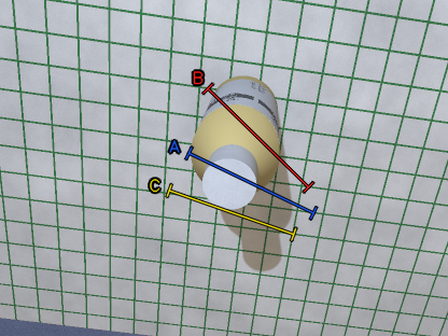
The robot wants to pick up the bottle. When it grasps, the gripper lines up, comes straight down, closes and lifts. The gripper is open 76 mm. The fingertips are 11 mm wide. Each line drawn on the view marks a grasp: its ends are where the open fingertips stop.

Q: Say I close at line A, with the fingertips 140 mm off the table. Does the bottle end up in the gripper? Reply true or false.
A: true
